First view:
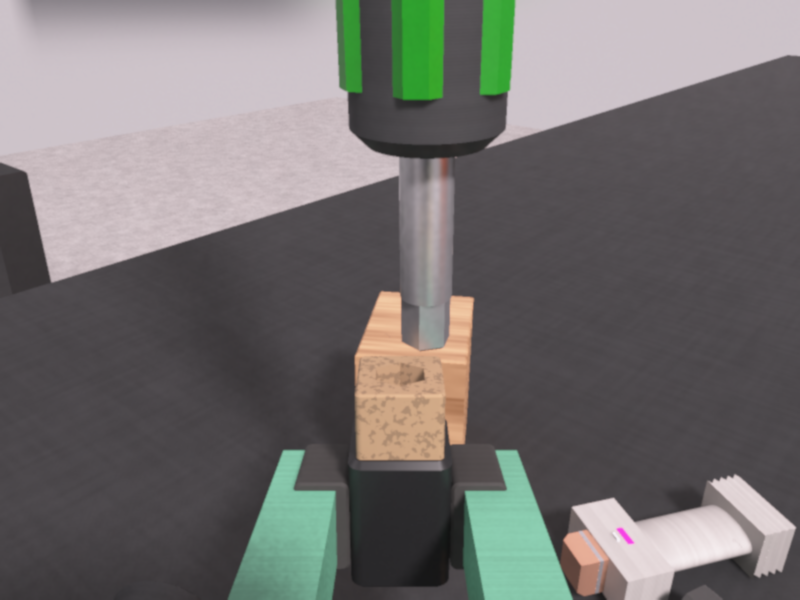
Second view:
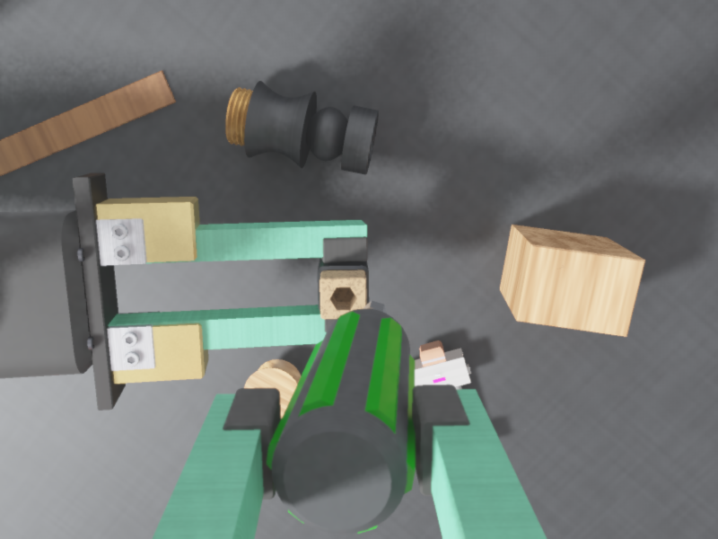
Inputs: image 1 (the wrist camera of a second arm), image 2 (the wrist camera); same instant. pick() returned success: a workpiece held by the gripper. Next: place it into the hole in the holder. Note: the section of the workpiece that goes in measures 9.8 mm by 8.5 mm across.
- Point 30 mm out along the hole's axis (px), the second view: [343, 323]
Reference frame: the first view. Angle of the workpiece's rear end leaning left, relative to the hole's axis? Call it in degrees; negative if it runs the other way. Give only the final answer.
0
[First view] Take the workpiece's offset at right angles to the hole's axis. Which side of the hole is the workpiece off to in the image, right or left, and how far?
Right, 5 mm
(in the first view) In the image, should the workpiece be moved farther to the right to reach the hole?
No
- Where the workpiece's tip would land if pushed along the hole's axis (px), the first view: [425, 349]
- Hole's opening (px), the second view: [343, 298]
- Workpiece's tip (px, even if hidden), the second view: [374, 312]
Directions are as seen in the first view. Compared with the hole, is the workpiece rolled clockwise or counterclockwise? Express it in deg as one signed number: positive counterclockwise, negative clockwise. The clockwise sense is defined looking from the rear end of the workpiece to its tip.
-16
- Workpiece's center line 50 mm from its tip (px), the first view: [427, 76]
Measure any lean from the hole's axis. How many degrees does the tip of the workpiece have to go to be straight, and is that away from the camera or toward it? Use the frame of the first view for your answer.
6°, toward the camera
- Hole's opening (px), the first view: [400, 374]
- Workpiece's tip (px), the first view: [425, 341]
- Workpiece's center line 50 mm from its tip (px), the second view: [364, 360]
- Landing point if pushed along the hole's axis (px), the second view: [374, 311]
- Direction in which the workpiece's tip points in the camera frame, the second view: [0.09, -0.22, 0.97]
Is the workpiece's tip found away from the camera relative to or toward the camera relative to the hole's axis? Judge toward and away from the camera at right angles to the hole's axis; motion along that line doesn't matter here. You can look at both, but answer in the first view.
Away
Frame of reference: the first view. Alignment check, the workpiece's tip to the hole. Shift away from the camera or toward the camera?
Toward
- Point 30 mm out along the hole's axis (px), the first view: [400, 211]
